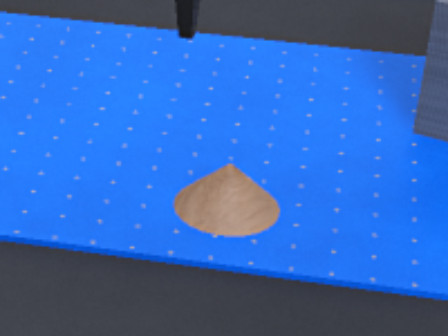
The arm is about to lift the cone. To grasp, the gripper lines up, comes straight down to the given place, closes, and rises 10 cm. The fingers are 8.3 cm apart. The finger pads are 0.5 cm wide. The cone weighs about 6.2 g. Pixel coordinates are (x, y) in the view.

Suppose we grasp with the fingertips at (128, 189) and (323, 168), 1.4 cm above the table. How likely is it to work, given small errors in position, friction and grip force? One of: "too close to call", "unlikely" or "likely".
unlikely
